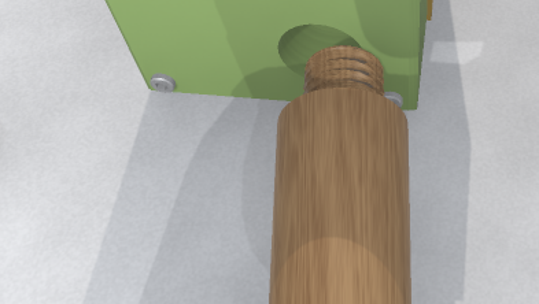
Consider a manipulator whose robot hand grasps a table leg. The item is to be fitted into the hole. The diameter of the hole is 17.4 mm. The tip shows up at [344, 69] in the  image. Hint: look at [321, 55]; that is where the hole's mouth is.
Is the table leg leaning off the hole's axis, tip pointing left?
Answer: Yes
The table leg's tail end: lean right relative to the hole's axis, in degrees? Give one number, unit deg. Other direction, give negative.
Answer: 7.3
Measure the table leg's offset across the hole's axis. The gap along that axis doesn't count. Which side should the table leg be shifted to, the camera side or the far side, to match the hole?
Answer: The camera side, 1.7 mm.
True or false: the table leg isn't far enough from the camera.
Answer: False
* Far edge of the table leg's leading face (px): [339, 91]
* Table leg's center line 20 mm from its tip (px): [343, 153]
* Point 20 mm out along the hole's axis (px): [304, 137]
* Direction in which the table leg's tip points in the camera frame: [-0.06, -0.84, 0.53]
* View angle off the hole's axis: 50.1°
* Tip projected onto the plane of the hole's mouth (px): [345, 65]
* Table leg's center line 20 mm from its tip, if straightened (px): [329, 152]
